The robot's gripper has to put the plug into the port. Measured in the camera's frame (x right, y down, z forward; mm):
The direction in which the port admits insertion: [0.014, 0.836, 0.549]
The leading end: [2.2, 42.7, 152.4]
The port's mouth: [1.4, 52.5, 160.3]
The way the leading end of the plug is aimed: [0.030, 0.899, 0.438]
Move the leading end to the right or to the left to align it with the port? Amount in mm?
1 mm left
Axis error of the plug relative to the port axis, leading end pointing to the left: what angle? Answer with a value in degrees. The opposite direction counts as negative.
-1
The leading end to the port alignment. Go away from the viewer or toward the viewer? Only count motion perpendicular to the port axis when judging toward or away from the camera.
away
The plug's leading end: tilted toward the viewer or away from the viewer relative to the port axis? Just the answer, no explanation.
toward
